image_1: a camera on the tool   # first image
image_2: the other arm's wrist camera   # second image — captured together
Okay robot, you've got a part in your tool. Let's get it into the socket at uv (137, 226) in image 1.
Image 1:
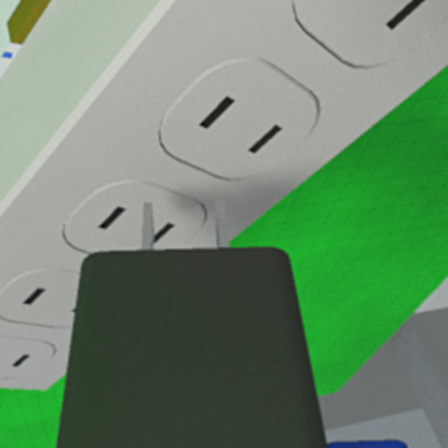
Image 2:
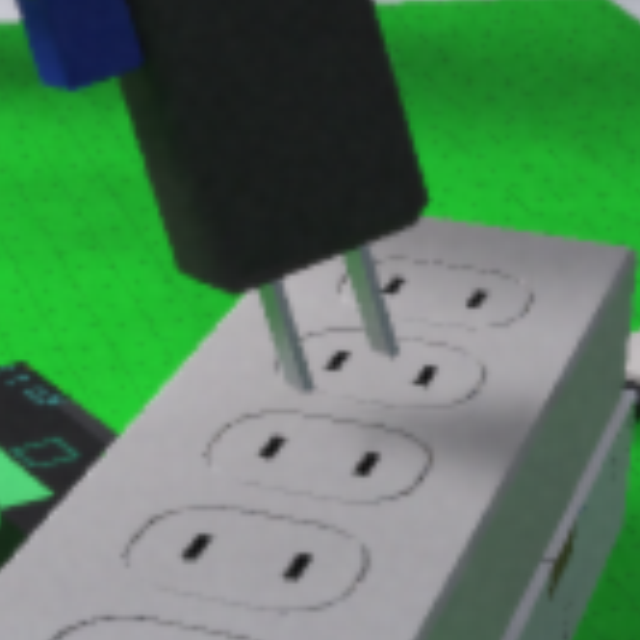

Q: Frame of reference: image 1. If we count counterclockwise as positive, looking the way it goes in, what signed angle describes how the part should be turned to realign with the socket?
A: -42°
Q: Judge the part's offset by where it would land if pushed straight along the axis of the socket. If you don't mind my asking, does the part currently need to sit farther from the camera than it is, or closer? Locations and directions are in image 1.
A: farther
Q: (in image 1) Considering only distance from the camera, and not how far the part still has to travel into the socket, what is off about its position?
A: It is too close to the camera
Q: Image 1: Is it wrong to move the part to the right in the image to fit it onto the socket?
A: Yes
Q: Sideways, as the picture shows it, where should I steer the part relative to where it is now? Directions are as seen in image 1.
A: Further left
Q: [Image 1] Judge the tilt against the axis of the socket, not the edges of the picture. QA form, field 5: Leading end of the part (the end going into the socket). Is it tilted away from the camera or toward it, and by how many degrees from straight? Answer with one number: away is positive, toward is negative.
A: 16°
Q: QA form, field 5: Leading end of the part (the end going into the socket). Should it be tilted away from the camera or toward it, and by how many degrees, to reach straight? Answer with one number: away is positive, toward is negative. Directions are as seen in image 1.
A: -16°
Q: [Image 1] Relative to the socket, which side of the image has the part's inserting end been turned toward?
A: Right
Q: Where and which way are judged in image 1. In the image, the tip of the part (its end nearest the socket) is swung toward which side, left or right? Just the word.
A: right
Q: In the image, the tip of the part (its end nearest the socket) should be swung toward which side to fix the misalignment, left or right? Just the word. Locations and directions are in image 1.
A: left
